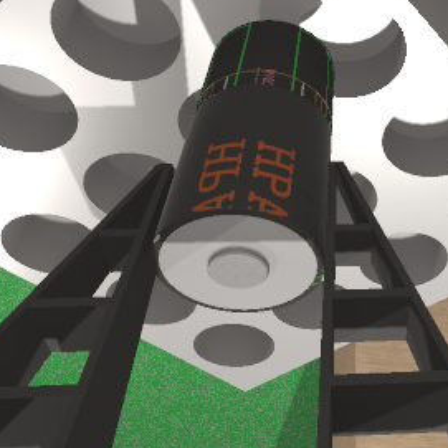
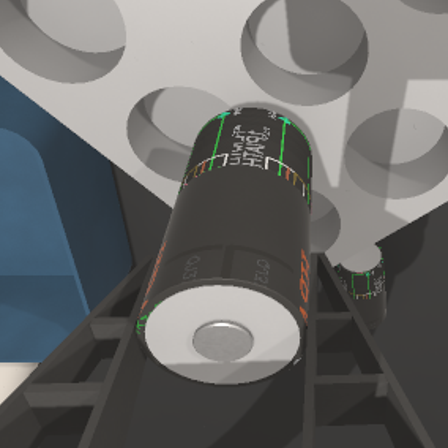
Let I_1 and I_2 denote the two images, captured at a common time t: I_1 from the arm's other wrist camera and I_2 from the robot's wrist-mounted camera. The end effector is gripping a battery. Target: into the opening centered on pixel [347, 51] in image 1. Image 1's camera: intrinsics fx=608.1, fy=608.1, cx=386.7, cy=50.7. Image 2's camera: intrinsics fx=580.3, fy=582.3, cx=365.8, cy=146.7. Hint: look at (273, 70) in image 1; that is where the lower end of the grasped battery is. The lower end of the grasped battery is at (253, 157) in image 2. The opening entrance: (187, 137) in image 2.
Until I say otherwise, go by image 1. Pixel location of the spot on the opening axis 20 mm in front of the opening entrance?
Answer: (347, 96)

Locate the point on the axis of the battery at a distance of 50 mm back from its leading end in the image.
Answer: (247, 219)

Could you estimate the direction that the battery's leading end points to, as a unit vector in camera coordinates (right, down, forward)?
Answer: [-0.04, -0.59, 0.81]

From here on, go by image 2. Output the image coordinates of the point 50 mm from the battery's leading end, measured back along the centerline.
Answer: (230, 294)

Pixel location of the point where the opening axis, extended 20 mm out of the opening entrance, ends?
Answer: (172, 180)

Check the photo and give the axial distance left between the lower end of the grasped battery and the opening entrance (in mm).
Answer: 9.1 mm

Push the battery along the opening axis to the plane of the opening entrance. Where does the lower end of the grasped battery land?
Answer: (256, 139)

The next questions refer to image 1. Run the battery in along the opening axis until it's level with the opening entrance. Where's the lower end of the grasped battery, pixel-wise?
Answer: (277, 50)
